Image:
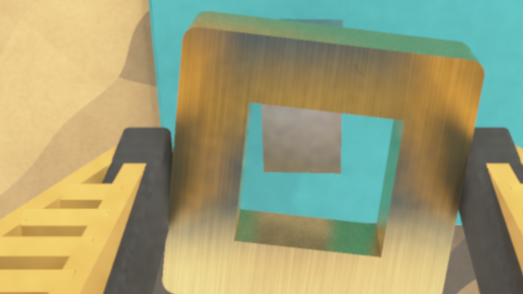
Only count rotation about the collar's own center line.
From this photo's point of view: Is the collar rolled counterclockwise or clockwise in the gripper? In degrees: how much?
7 degrees clockwise
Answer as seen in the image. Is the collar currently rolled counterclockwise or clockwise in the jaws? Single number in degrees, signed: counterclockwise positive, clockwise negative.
-7
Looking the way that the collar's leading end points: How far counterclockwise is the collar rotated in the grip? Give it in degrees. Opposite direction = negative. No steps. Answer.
-7
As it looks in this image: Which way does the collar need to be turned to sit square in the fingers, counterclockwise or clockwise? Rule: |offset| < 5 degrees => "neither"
Counterclockwise
